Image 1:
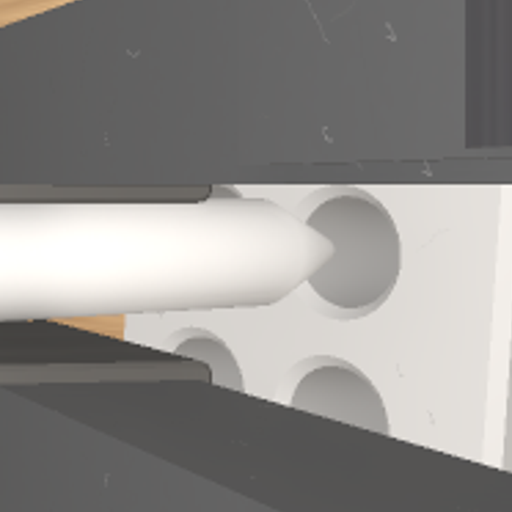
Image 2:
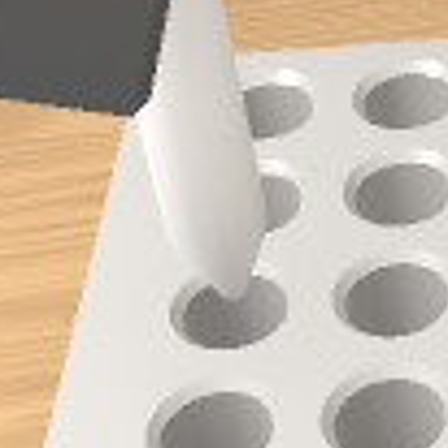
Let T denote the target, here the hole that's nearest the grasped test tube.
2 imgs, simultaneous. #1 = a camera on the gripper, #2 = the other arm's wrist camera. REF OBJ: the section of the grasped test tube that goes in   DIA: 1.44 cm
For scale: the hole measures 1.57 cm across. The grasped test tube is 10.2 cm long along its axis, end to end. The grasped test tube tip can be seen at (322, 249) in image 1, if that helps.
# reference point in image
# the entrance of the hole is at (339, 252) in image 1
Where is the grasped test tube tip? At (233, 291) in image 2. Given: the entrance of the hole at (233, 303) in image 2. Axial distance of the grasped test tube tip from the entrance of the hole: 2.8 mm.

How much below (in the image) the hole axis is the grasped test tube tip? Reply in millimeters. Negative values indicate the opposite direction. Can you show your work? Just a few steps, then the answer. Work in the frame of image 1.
Leading end at (322, 249), hole at (339, 252)
Gap along the axis ≈ 2.8 mm
Pushed straight in, it lands at (336, 249)
Its miss has a component of 2.9 px toward the top of the picture
Scale that way ≈ 7.19 px/mm
Offset = 2.9 / 7.19 = 0.4 mm
Answer: -0.4

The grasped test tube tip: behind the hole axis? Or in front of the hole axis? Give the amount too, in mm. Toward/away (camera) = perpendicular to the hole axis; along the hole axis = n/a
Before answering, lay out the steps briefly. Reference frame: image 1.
Image 1: leading end at (322, 249), hole at (339, 252)
Image 2: leading end at (233, 291), hole at (233, 303)
Let g be the gap along the axis, d the offset away from image 1's camera, and s the offset downward in image 1
s ≈ -0.4 mm
In image 1 it looks 2.0 mm out along the axis: 0.61 g + 0.79 d = 2.0
In image 2 it looks 1.8 mm out along the axis: 0.74 g - 0.08 d + 0.67 s = 1.8
Solving: g = 2.8 mm, d = 0.3 mm
Answer: Behind, 0.3 mm

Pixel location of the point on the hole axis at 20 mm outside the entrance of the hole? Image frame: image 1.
(237, 255)

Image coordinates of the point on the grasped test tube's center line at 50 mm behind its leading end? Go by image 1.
(42, 258)

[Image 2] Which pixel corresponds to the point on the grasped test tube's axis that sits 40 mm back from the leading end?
(183, 79)

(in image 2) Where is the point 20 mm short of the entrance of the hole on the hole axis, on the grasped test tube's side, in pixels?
(210, 203)

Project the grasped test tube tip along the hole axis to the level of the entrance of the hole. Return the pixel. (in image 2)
(236, 305)

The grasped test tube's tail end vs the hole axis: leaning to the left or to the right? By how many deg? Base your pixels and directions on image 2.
0 deg

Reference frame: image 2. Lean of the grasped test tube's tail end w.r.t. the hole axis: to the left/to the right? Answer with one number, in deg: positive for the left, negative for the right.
0
